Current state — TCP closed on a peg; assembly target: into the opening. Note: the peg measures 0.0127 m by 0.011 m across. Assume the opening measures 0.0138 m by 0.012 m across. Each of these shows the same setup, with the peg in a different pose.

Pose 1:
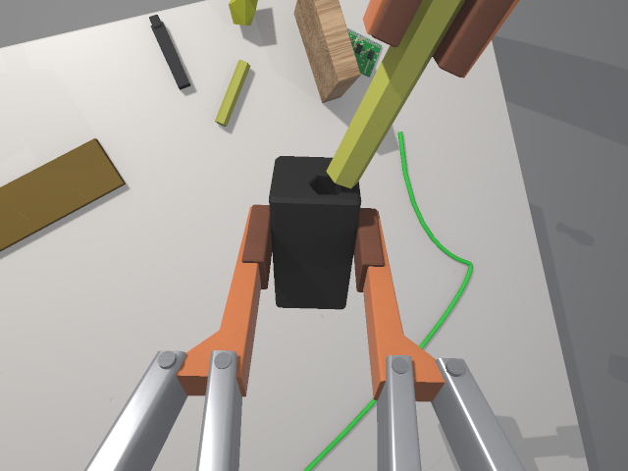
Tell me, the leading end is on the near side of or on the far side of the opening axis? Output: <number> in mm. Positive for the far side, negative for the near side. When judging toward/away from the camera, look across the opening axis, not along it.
0.5
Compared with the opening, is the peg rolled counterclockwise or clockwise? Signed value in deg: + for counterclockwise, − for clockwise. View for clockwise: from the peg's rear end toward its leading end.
0
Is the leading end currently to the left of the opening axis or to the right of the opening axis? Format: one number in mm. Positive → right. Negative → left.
5.0
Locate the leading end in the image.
(342, 177)
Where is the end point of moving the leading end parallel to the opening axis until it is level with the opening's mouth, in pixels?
(341, 184)
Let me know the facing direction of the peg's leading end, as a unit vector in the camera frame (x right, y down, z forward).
[-0.37, 0.67, 0.64]

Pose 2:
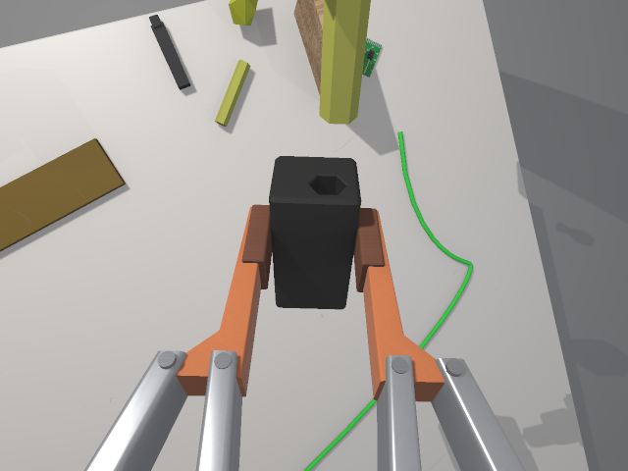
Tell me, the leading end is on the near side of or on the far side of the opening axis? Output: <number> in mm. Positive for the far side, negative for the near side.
4.3
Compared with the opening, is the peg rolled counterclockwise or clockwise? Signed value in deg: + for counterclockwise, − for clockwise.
0
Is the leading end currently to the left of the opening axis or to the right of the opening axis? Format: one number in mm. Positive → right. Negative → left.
1.9
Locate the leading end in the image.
(338, 116)
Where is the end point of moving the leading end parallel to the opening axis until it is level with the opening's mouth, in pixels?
(333, 177)
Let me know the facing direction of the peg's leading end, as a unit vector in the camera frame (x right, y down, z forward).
[-0.03, 0.73, 0.68]

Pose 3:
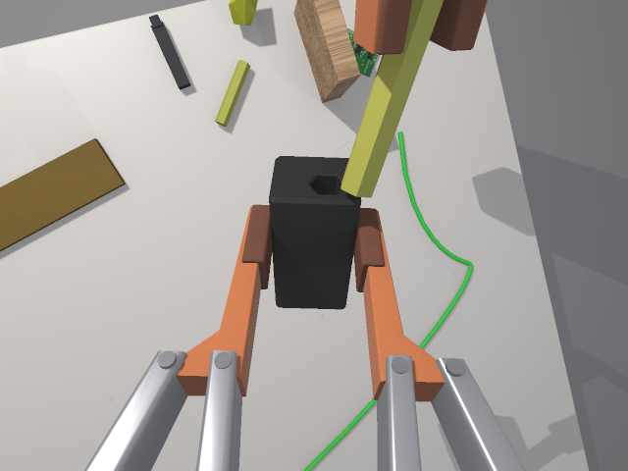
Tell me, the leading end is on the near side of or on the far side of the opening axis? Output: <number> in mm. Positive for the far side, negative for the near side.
-5.5
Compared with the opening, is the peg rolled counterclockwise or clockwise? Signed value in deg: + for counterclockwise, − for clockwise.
23
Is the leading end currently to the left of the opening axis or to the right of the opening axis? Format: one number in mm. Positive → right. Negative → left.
10.3
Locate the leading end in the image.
(356, 190)
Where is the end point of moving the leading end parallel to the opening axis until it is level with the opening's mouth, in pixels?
(355, 195)
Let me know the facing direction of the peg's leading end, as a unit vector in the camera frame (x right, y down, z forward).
[-0.26, 0.85, 0.46]

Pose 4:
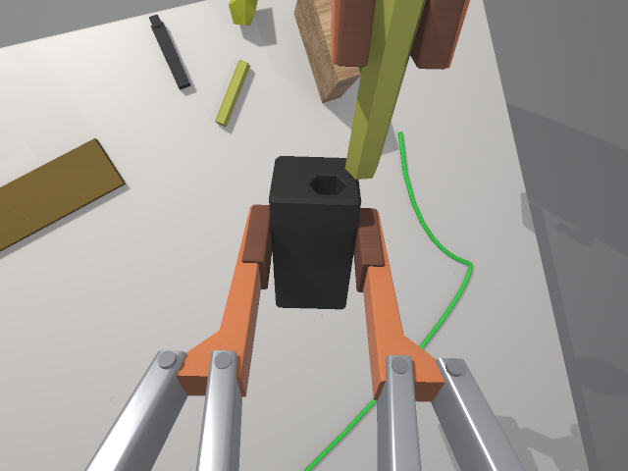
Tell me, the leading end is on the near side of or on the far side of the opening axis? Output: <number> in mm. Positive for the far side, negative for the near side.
8.8
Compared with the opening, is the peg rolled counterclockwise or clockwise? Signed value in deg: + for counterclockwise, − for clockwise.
8
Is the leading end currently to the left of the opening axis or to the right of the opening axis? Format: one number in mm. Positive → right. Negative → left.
11.7
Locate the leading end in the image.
(361, 167)
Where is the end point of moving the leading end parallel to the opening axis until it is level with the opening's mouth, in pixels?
(360, 173)
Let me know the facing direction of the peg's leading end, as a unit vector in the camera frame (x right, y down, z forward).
[-0.03, 0.47, 0.88]

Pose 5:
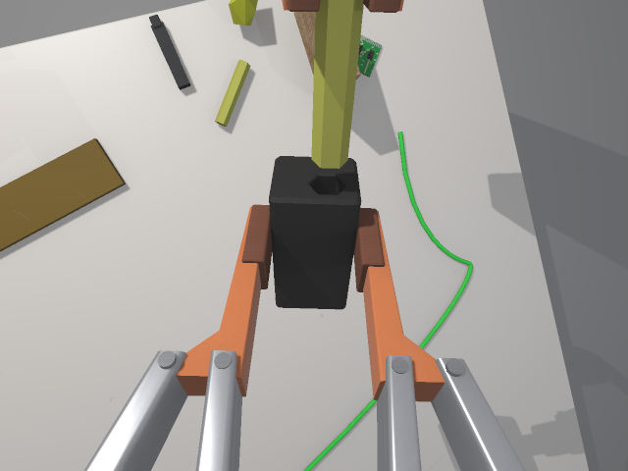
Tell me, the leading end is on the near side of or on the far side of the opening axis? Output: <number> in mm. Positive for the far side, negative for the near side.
0.0
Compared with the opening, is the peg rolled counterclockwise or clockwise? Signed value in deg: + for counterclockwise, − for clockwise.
0
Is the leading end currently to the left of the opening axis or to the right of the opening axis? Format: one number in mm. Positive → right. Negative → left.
0.0
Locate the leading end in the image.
(329, 159)
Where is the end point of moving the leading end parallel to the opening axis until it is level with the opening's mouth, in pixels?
(327, 184)
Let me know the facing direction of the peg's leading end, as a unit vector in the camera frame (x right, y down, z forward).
[-0.03, 0.73, 0.68]

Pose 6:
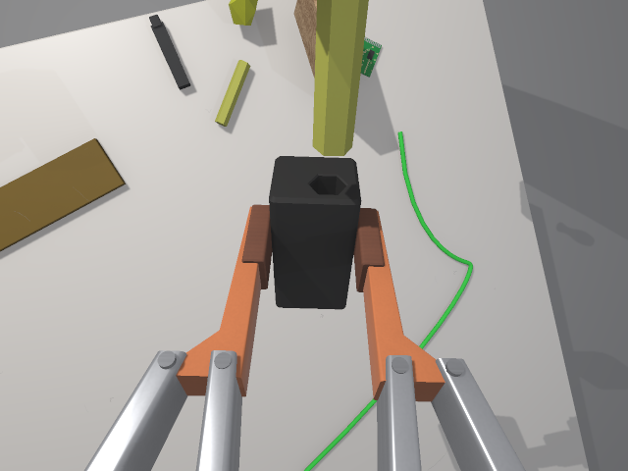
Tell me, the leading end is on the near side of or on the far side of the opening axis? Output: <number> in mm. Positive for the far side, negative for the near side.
-7.5
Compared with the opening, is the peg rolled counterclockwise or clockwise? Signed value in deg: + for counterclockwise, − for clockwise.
2
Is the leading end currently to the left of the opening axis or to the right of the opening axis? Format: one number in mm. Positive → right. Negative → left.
0.7
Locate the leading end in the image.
(332, 146)
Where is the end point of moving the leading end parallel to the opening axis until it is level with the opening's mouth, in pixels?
(328, 196)
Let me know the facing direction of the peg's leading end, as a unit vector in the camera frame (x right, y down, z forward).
[-0.03, 0.73, 0.68]

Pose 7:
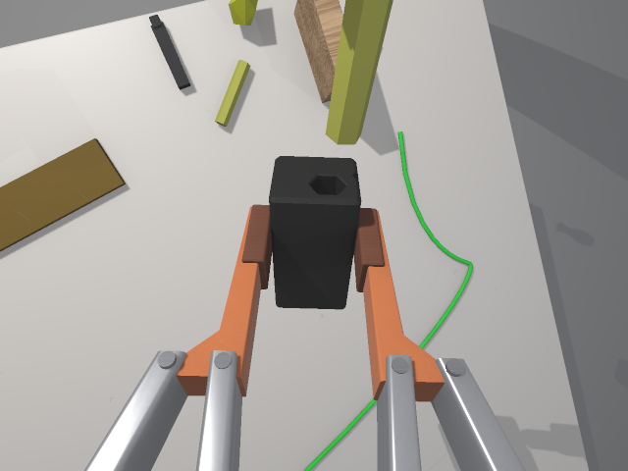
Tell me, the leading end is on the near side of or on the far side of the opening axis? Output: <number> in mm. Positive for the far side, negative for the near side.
4.9
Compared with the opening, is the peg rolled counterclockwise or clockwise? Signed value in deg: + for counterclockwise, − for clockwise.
9
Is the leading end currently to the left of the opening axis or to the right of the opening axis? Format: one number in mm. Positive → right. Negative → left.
4.0
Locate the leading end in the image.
(343, 134)
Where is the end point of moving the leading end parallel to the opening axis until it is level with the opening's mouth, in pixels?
(339, 177)
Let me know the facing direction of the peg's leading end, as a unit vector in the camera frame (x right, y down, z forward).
[-0.10, 0.62, 0.78]

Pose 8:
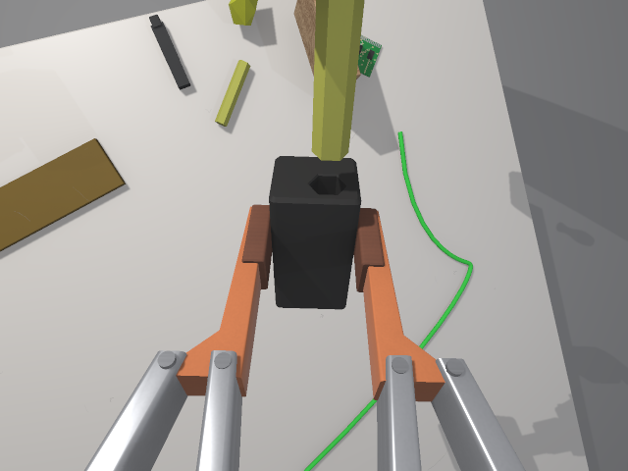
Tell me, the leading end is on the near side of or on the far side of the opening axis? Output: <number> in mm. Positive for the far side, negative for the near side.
0.0
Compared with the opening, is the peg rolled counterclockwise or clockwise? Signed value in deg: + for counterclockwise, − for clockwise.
0
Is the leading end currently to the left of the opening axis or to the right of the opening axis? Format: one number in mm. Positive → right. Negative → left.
0.0
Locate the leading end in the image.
(330, 152)
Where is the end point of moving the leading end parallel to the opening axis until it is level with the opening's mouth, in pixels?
(327, 184)
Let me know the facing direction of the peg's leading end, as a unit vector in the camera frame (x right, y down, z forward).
[-0.03, 0.73, 0.68]
